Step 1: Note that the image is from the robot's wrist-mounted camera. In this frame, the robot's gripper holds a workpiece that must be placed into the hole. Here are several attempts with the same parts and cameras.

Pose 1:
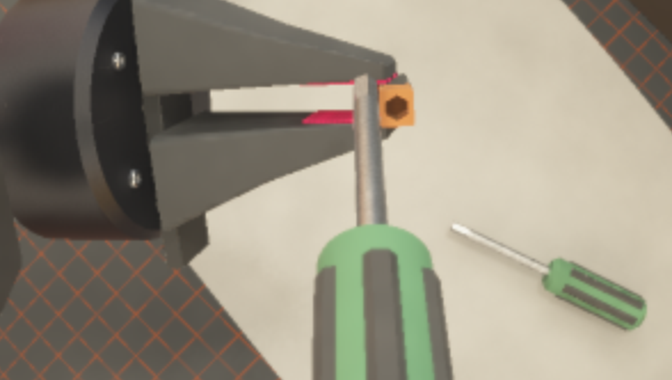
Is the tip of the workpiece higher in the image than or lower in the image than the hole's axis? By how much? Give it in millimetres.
higher, 8.2 mm
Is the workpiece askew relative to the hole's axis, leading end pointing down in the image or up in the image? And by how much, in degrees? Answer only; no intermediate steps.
up, 21°
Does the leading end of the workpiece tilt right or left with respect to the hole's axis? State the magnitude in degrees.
left, 1°
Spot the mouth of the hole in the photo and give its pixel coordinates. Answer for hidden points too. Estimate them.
(397, 108)
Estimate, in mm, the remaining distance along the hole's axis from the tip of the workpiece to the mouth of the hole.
Unclear from nearly end-on: roughly 2 to 22 mm. A look from the side would settle it.

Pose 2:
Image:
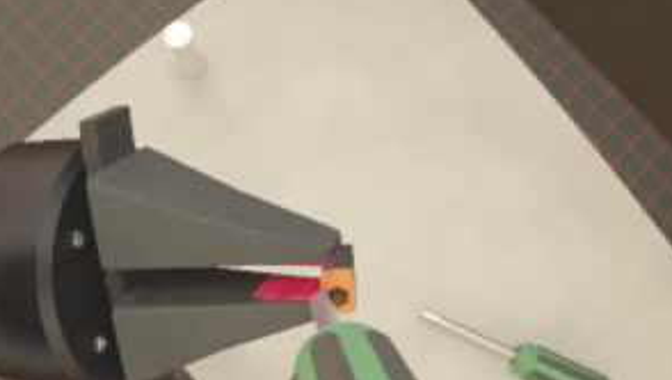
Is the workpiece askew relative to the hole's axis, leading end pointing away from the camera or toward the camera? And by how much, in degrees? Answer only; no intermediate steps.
away, 13°
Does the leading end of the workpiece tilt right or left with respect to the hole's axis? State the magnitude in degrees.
left, 6°
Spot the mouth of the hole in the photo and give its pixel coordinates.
(337, 297)
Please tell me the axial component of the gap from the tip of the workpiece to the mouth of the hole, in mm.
2.2 mm

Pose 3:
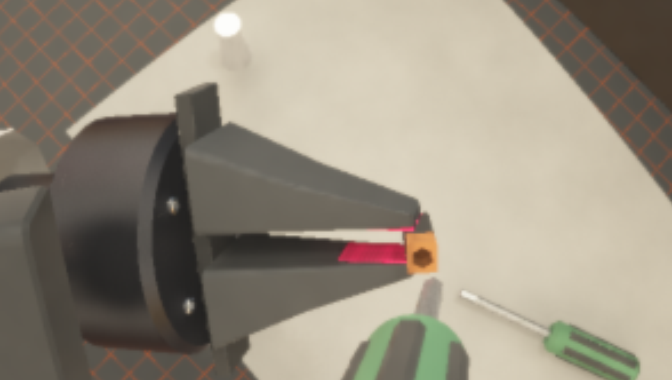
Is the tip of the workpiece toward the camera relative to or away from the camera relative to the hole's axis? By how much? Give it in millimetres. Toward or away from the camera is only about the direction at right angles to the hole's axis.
toward, 0.8 mm
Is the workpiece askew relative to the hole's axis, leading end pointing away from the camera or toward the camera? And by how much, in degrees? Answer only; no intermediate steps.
away, 12°
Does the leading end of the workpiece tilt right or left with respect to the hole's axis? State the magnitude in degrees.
right, 6°
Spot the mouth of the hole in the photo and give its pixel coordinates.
(422, 258)
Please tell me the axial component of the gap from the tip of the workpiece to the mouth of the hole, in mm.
23.1 mm
